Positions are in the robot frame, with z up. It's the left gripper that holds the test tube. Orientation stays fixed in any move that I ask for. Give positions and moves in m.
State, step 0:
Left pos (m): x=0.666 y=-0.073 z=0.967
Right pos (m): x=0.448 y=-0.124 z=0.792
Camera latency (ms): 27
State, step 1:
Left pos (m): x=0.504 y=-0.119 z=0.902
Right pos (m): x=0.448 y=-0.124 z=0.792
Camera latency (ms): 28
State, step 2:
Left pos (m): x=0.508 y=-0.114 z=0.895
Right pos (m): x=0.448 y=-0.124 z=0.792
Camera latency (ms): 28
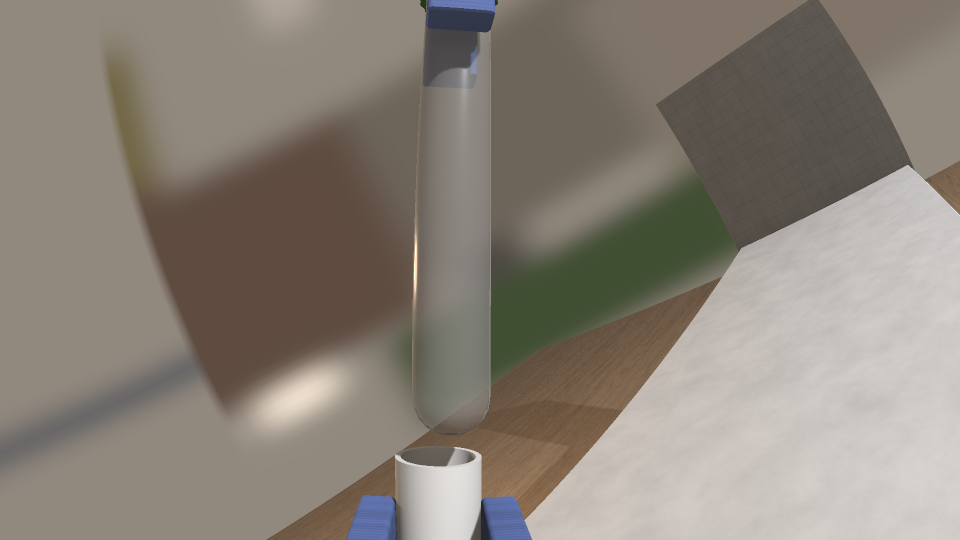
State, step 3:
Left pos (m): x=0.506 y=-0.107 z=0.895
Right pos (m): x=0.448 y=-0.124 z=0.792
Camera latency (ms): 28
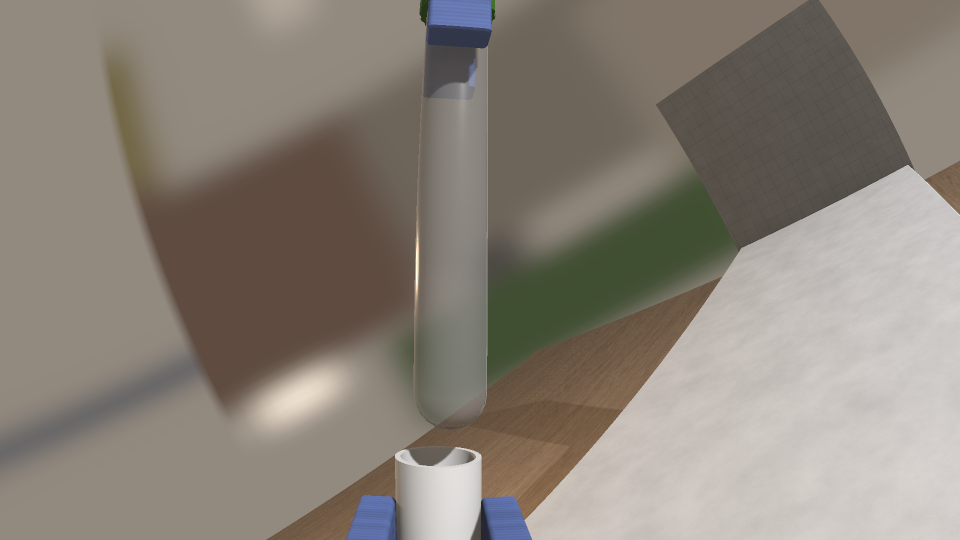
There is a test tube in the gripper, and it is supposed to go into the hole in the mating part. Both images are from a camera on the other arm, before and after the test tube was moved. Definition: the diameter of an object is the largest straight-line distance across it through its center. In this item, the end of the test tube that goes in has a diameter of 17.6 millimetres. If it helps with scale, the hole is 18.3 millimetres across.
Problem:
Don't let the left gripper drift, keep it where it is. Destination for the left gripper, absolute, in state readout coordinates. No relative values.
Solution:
x=0.506 y=-0.107 z=0.895
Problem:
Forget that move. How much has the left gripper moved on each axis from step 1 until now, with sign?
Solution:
x=0.002 y=0.012 z=-0.007
